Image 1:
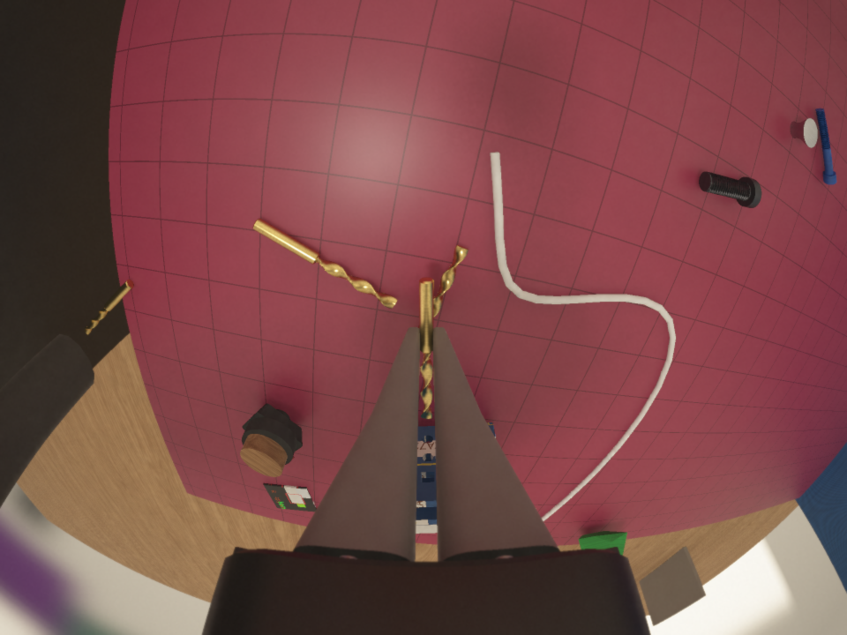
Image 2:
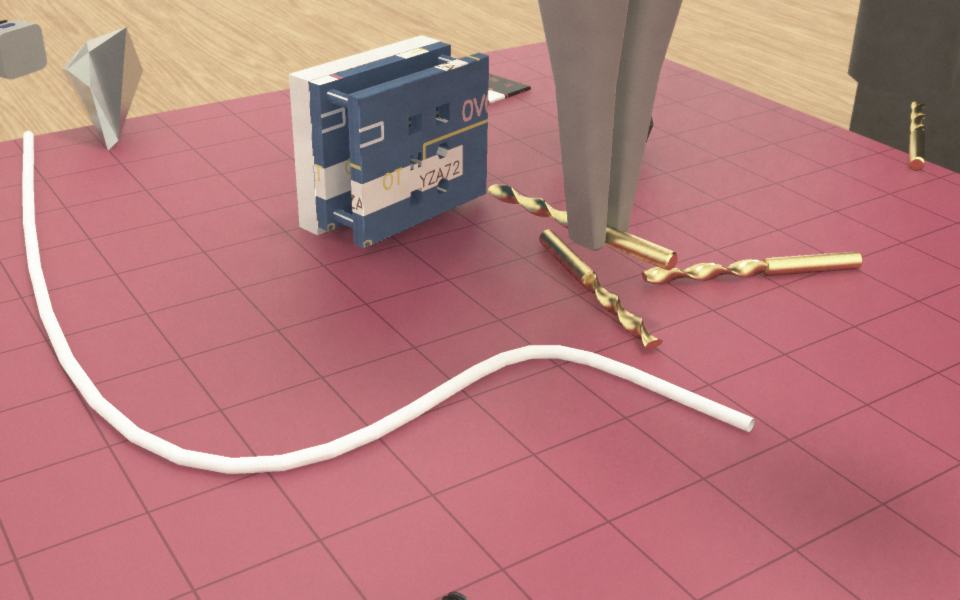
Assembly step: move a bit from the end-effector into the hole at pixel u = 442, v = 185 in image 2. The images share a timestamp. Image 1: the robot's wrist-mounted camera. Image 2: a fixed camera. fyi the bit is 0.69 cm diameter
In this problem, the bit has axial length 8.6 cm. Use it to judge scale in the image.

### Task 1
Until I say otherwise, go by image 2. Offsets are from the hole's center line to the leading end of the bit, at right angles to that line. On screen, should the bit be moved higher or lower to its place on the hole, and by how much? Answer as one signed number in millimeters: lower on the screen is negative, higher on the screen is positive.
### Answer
-6.3 mm

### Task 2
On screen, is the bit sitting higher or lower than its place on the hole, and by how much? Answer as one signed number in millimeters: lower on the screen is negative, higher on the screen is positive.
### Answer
+6.3 mm

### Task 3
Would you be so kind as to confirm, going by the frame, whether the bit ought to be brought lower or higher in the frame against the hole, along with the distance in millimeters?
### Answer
Lower, 6.3 mm

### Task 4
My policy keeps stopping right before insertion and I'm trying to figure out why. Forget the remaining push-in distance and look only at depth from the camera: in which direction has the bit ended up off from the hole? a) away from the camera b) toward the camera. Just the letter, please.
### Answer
b

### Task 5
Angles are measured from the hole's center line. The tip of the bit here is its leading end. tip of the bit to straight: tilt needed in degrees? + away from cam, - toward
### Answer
-3°
